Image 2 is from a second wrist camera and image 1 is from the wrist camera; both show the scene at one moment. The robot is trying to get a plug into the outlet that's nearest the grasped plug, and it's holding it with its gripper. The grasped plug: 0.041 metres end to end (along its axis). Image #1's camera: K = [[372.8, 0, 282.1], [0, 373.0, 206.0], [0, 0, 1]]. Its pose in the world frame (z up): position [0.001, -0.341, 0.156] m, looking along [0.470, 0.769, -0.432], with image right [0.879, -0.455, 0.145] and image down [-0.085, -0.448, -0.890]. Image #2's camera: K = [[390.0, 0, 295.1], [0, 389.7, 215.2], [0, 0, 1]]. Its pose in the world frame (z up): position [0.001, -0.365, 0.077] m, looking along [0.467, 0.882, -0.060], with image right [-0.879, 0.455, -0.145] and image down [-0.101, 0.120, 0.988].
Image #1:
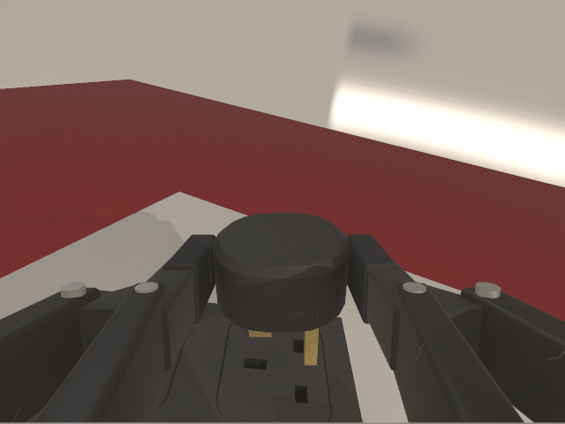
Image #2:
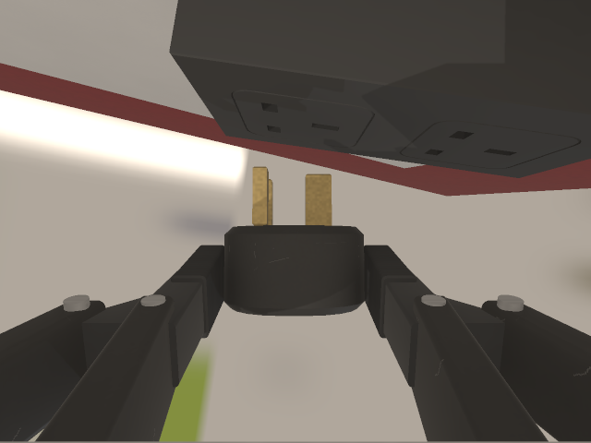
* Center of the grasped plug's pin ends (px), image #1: (281, 333)
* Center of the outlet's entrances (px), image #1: (275, 365)
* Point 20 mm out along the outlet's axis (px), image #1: (282, 326)
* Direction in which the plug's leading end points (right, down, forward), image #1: [0.00, 0.90, 0.44]
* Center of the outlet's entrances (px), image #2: (301, 123)
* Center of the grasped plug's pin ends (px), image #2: (294, 174)
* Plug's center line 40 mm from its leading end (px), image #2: (294, 303)
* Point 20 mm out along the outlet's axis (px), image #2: (292, 185)
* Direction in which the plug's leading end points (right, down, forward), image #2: [0.00, -1.00, 0.07]
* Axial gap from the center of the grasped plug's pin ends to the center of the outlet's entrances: 16.5 mm
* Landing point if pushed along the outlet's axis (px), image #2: (301, 123)
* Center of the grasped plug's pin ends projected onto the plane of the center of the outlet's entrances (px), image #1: (275, 366)
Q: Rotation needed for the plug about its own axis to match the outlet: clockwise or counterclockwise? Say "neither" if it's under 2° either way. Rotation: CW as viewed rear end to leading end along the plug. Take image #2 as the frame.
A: neither
